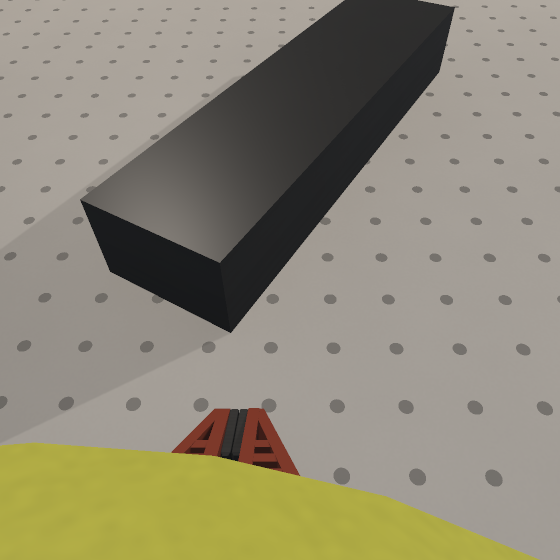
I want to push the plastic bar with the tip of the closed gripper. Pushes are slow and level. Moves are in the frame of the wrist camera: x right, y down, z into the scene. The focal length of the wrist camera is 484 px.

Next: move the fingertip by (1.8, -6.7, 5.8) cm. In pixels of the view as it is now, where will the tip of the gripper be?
(308, 167)

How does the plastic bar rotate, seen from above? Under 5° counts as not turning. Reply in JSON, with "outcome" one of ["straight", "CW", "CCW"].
{"outcome": "CW"}

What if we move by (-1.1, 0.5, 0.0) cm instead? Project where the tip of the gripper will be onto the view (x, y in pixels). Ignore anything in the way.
(190, 442)

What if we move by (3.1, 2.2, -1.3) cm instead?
(399, 556)

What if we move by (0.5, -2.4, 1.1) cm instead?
(266, 305)

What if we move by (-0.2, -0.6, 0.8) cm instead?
(231, 383)
